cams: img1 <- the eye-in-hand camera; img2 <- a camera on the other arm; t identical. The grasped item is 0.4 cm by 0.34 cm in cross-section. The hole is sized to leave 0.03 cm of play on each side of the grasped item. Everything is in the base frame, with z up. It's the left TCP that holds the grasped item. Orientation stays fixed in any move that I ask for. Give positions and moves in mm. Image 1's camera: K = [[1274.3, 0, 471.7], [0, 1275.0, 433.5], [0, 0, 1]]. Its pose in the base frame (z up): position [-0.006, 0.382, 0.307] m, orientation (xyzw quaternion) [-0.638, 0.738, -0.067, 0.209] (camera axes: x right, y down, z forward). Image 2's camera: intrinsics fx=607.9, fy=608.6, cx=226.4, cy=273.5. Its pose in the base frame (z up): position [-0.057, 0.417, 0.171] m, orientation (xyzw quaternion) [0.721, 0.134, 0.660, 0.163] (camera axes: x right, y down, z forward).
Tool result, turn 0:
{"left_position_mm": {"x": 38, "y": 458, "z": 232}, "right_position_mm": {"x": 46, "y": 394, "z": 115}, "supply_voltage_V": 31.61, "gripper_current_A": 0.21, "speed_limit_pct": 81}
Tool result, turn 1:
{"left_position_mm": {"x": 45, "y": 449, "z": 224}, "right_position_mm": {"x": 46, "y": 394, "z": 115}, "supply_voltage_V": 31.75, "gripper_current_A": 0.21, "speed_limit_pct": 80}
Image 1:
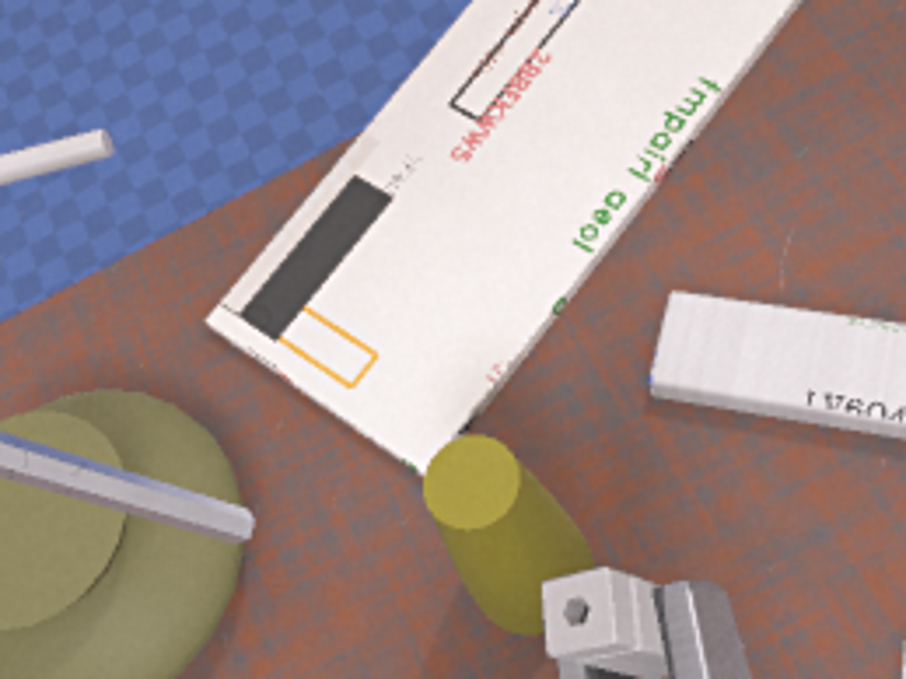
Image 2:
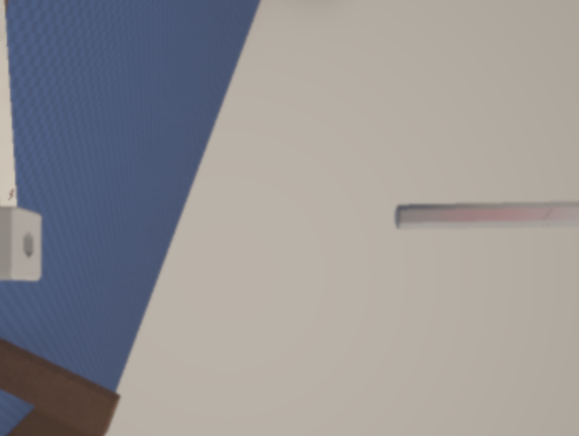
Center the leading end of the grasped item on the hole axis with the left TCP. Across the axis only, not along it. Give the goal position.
{"x": 44, "y": 445, "z": 226}

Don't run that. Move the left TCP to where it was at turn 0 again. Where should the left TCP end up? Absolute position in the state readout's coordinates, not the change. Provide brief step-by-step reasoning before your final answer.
Now at {"x": 45, "y": 449, "z": 224}
Move by {"x": -7, "y": 9, "z": 8}
x: 45 - 7 = 38
y: 449 + 9 = 458
z: 224 + 8 = 232
Final answer: {"x": 38, "y": 458, "z": 232}
